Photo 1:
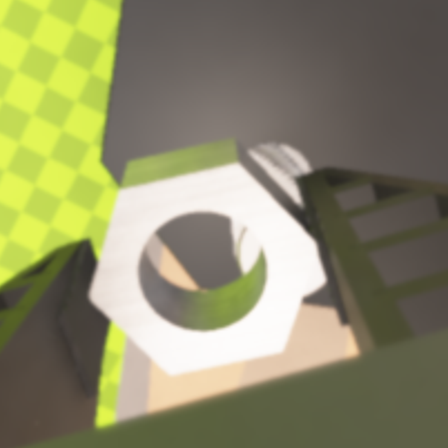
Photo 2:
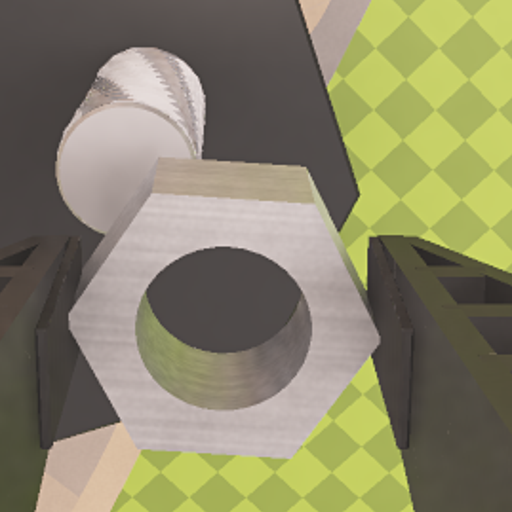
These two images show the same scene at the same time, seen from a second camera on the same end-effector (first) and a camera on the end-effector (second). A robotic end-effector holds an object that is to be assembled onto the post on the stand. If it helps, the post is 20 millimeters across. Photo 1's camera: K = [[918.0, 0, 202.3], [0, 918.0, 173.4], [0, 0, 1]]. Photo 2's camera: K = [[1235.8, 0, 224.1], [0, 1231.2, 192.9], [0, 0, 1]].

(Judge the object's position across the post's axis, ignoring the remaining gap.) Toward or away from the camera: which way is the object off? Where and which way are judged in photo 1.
Toward the camera
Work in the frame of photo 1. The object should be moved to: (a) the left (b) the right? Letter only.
b
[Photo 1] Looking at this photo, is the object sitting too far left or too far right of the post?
It's sitting too far left.
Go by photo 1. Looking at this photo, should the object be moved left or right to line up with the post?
It should be moved right.
